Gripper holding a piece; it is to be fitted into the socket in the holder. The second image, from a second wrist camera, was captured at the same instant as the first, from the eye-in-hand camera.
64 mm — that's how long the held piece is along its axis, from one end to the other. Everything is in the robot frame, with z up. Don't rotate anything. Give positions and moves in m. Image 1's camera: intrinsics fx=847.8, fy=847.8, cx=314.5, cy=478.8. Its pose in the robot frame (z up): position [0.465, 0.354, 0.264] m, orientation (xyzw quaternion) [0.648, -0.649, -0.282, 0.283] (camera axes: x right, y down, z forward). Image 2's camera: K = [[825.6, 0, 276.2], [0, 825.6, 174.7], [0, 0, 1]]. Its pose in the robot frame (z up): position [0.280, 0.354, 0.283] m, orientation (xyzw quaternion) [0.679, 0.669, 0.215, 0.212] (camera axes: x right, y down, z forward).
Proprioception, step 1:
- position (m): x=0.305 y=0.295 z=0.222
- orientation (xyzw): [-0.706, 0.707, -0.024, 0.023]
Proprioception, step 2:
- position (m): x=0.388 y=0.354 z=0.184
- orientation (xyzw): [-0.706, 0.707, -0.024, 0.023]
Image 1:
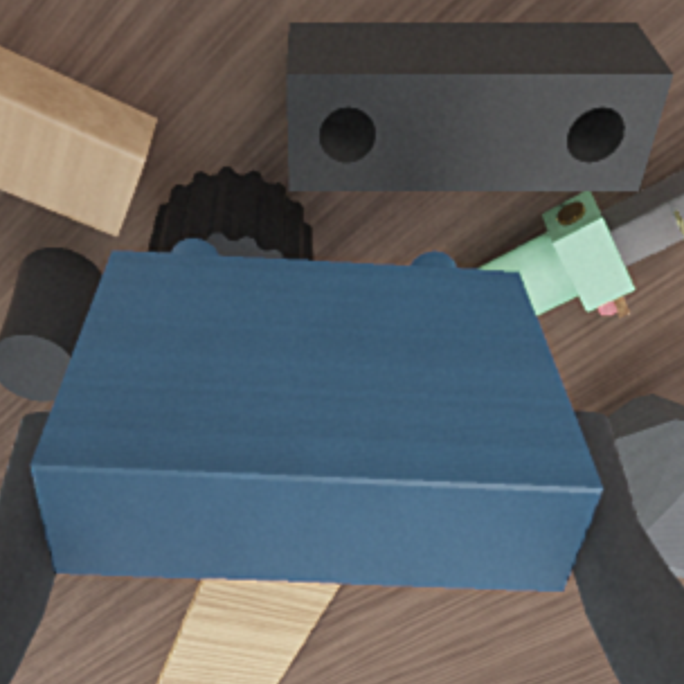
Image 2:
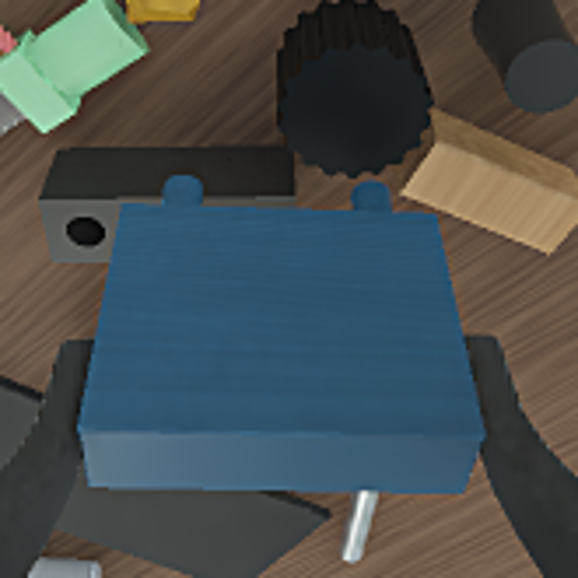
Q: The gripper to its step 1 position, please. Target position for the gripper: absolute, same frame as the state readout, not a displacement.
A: x=0.305 y=0.295 z=0.222
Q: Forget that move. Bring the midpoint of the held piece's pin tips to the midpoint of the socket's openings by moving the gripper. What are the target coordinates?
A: x=0.406 y=0.329 z=0.175
